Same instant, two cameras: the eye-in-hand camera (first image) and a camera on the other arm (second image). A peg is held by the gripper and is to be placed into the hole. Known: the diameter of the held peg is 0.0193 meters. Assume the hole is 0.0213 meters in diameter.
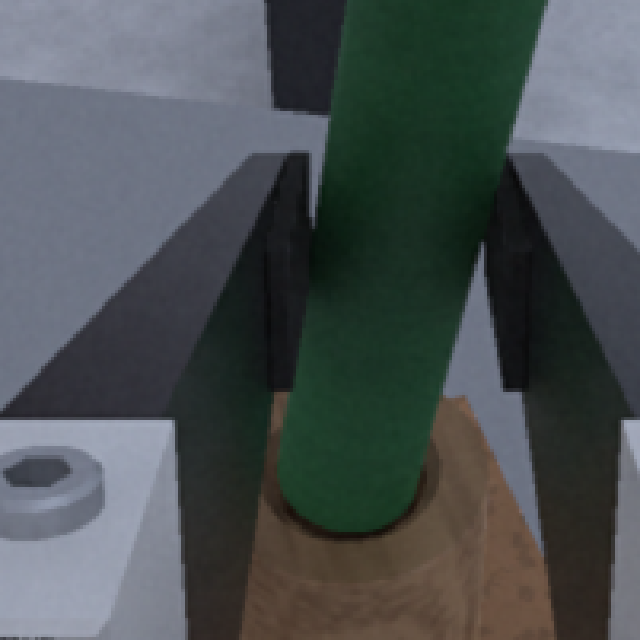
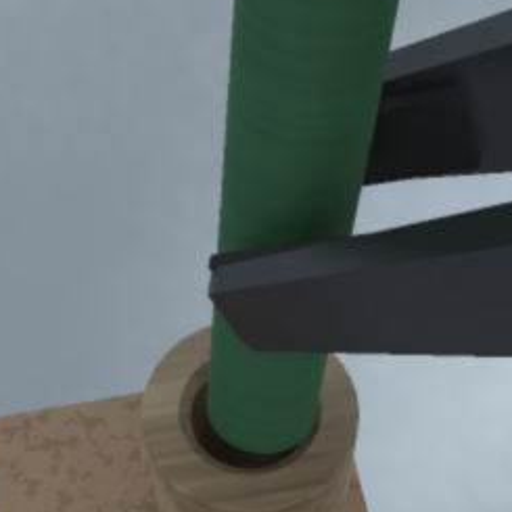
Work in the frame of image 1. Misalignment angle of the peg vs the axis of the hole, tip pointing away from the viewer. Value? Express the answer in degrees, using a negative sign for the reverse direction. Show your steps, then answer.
If it were straight, the peg would be seen about 39° from end-on
It's seen about 36° from end-on
Its back end leans 39 - 36 = 3° toward the viewer, so its tip points away from the viewer
=> 3
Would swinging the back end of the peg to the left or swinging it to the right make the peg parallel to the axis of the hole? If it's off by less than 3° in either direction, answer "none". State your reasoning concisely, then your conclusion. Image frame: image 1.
Tip at (347, 471)
50 mm back along its center line: (402, 208)
If it were straight, that would be at (337, 186)
The difference has a component of 64.1 px to the right
At about 8.88 px/mm, that's 64.1 / 8.88 = 7.2 mm
Its back end leans asin(7.2 / 50) = 8° that way, so its tip points to the left
=> left
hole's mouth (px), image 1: (349, 467)
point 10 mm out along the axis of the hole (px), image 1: (347, 419)
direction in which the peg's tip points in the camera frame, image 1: [-0.15, 0.71, 0.69]
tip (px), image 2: (261, 407)
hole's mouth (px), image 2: (249, 409)
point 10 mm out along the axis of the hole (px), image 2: (249, 382)
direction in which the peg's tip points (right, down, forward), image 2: [-0.04, 0.61, 0.79]
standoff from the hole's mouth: 1.7 mm
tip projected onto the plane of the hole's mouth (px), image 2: (261, 411)
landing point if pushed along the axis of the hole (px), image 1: (347, 479)
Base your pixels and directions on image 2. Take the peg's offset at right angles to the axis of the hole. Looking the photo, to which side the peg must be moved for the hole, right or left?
Left
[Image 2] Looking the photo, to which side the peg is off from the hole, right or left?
Right
